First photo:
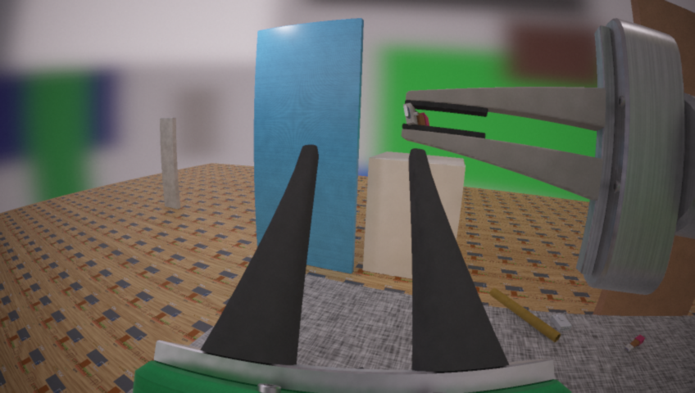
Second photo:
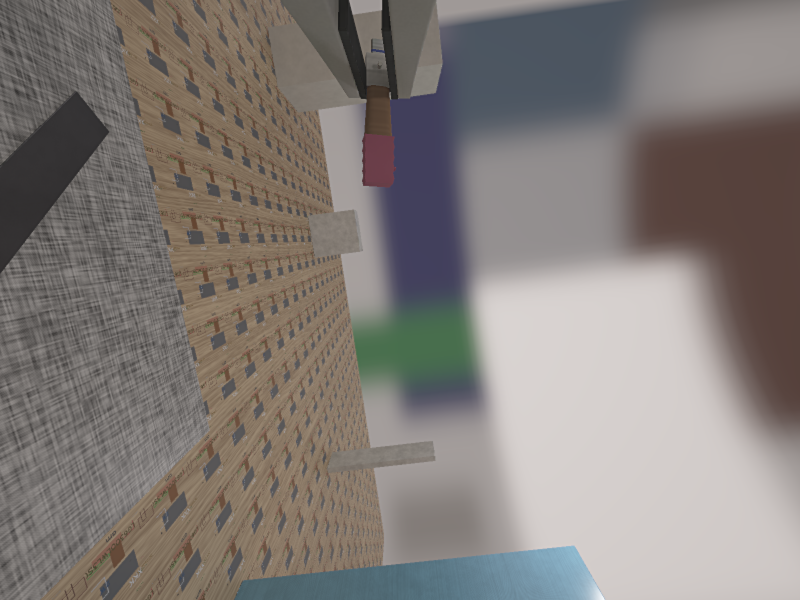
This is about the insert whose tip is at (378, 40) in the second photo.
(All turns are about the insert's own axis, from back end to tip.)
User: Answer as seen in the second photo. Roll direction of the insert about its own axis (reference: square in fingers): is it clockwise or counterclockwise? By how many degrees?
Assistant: Clockwise, 16°

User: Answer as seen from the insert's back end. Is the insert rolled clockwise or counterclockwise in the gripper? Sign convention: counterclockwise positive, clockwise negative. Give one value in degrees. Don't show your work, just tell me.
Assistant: -16

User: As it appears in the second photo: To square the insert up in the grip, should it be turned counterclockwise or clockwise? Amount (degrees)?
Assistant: Counterclockwise, 16°

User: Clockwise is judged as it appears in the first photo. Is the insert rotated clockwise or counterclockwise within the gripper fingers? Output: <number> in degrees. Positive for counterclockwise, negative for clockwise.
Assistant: 16
